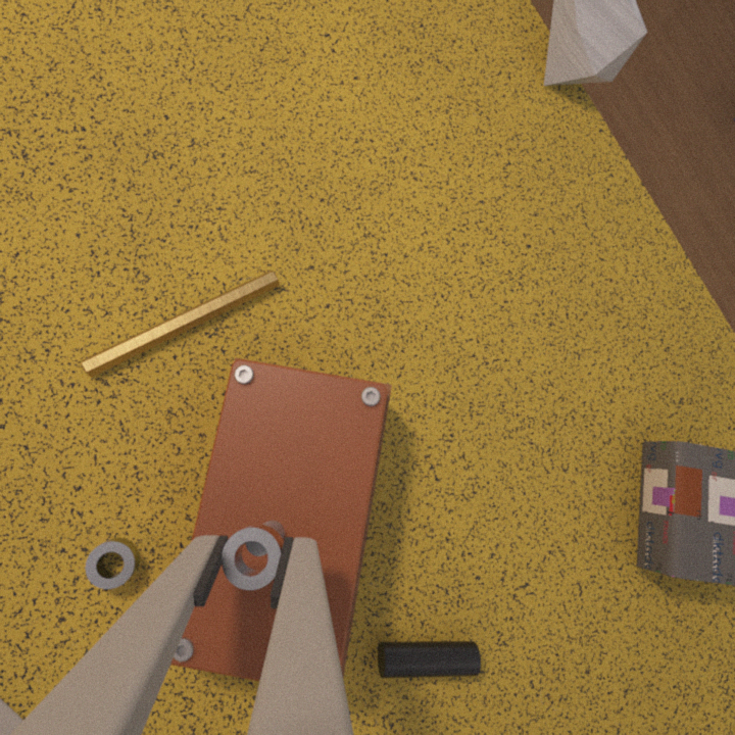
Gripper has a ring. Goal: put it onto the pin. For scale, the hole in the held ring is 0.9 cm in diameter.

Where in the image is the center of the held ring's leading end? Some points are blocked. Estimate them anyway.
(258, 553)
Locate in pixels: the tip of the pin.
(259, 541)
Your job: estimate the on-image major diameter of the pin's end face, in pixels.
29 px
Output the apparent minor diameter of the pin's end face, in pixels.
27 px
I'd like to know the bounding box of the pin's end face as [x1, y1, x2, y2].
[245, 527, 273, 556]
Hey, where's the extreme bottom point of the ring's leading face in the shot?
(256, 582)
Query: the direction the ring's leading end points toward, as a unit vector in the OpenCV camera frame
[-0.01, 0.20, 0.98]
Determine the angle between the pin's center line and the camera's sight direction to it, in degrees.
13°
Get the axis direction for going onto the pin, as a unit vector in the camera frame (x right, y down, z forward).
[-0.01, 0.20, 0.98]
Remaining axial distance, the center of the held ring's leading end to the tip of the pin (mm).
Can't tell exactly from nearly end-on: about 0 to 12 mm. A look from the side would settle it.
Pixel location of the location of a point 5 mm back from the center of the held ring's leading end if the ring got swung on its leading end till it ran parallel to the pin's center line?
(254, 556)
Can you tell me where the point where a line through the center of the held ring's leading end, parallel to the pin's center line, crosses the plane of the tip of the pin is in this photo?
(258, 553)
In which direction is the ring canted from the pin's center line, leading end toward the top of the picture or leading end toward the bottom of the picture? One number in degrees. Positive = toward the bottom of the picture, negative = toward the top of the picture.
0
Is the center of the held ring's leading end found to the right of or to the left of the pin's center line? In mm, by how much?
left, 0.2 mm
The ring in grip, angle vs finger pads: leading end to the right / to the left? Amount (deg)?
0°
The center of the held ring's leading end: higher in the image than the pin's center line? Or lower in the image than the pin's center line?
lower
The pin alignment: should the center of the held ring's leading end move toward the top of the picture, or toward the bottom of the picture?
up
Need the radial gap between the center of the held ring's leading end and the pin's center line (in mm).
3.1 mm
